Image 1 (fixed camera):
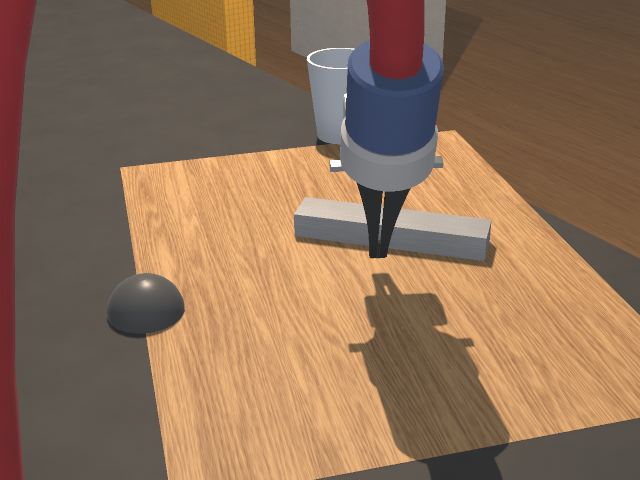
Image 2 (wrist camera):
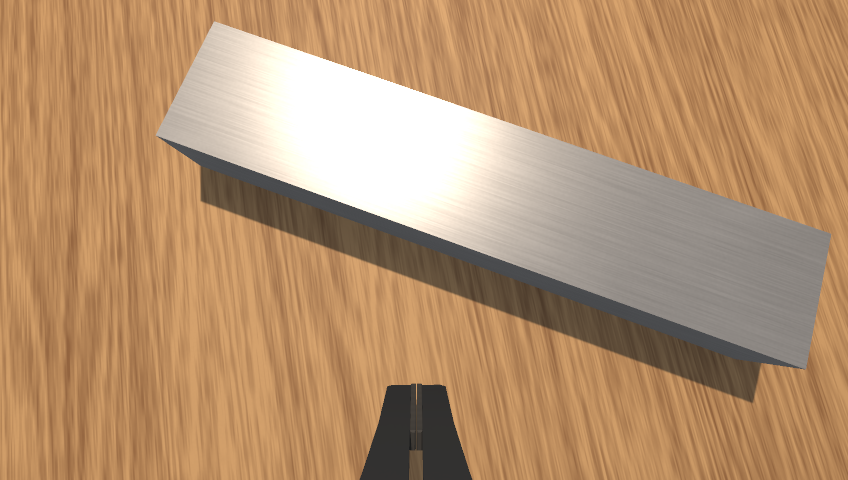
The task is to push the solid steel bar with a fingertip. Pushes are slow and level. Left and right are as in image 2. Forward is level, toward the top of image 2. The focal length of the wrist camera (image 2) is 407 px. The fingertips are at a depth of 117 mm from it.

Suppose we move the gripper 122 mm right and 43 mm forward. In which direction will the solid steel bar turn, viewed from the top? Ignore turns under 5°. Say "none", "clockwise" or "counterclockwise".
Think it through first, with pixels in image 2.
The push goes from (416, 391) to (807, 244).
In image 2, it goes mostly right.
The center of mass is at (484, 196).
The push's line passes below the center of mass.
Pushing right, below the center of mass, turns it counterclockwise.
Answer: counterclockwise

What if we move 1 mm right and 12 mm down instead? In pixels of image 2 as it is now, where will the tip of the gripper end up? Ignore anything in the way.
(418, 384)
